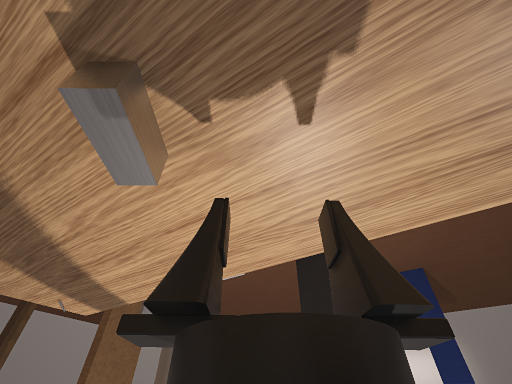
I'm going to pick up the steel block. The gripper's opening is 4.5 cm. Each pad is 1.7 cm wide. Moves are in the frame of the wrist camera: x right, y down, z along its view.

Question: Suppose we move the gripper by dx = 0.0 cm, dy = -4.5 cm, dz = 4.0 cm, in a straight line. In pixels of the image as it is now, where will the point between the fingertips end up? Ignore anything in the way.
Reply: (271, 135)

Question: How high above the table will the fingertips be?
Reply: -1.9 cm

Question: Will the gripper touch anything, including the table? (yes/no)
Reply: yes
